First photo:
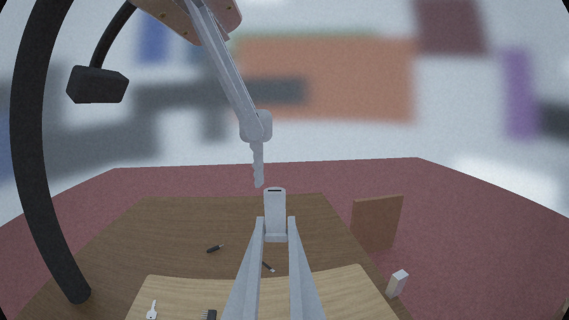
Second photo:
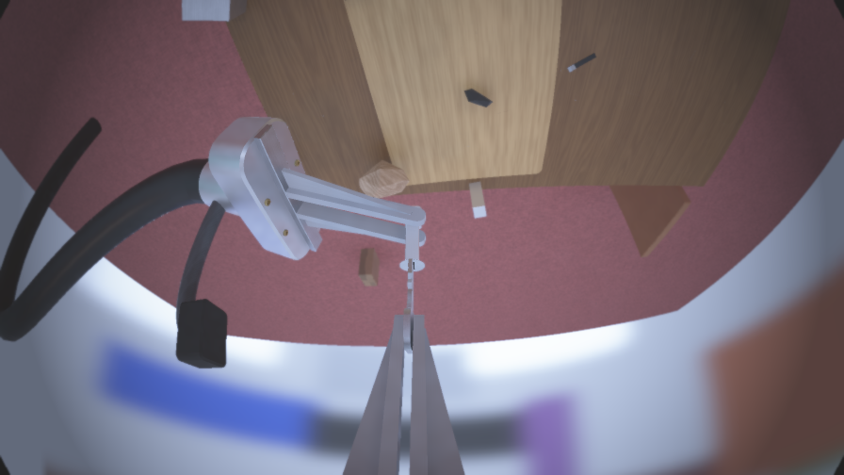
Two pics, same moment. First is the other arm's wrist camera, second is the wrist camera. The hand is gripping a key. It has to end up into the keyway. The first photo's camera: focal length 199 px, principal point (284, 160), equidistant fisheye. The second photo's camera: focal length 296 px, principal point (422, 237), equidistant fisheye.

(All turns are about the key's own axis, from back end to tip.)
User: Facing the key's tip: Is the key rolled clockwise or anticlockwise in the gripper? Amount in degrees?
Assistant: Clockwise, 5°
